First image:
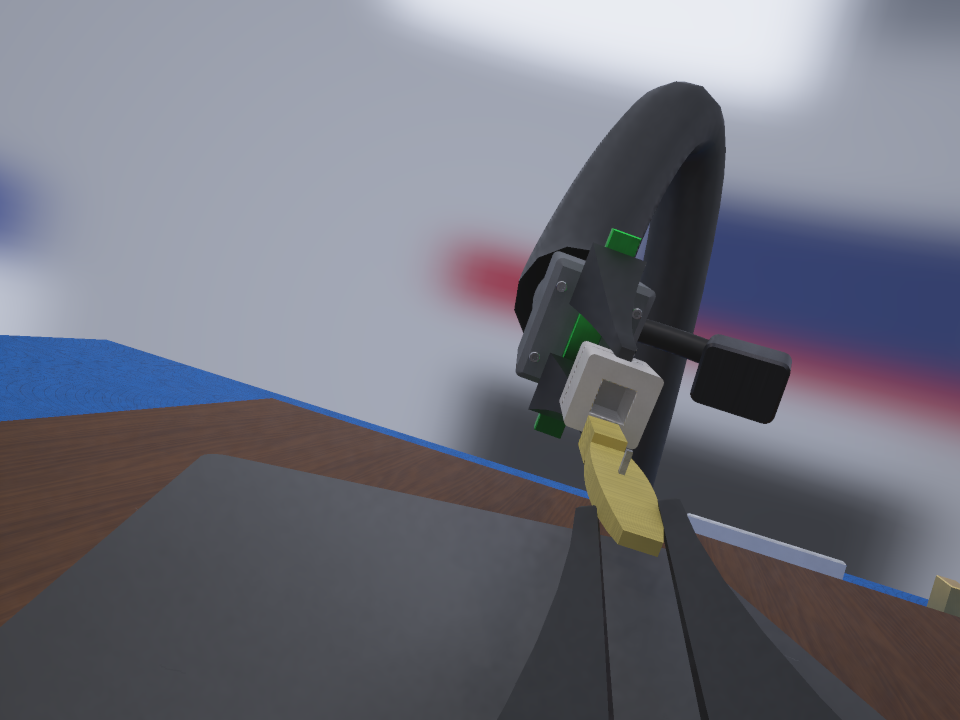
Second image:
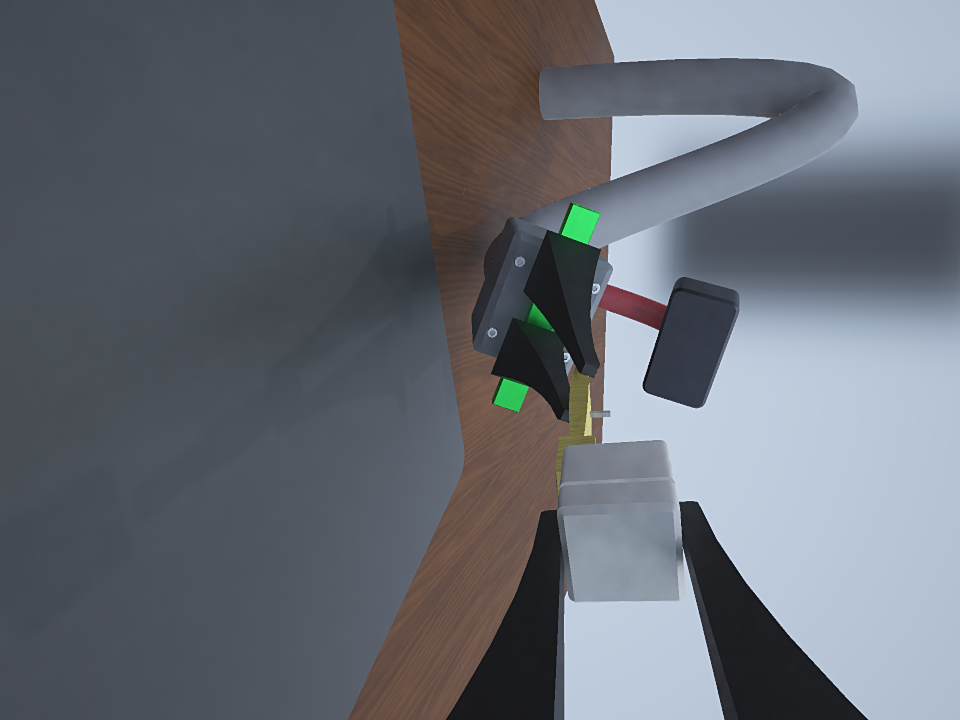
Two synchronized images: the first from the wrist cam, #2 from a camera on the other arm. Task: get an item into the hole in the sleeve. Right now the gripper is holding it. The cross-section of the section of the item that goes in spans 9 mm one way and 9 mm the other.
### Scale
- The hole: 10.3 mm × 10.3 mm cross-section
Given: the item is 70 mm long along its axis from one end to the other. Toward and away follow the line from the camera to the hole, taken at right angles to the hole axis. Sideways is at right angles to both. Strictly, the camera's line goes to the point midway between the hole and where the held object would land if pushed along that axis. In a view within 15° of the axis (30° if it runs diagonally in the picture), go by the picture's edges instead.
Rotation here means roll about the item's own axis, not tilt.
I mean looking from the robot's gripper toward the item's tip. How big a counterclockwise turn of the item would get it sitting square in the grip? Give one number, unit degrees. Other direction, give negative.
+26

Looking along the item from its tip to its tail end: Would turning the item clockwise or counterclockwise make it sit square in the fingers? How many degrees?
Clockwise, 26°

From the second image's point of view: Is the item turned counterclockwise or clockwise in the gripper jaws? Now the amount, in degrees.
Counterclockwise, 26°

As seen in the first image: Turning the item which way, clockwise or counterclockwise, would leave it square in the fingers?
Counterclockwise
